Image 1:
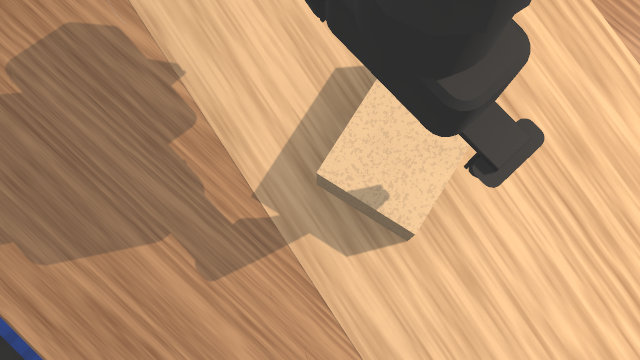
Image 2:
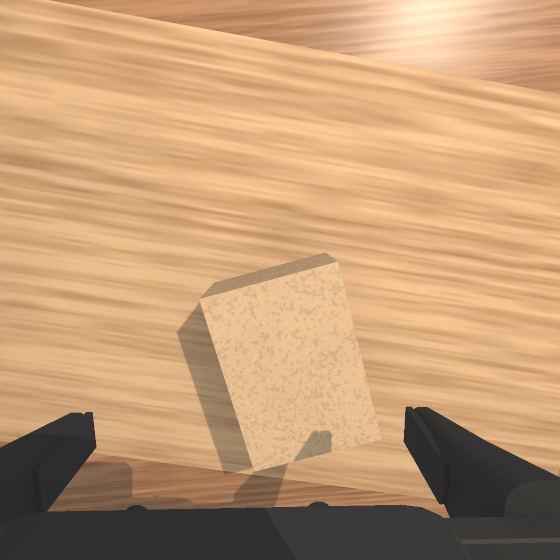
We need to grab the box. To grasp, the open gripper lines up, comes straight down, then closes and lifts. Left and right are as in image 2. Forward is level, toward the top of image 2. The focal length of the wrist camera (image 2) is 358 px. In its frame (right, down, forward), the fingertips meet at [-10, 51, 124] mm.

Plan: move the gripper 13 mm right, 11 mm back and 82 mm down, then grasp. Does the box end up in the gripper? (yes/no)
yes
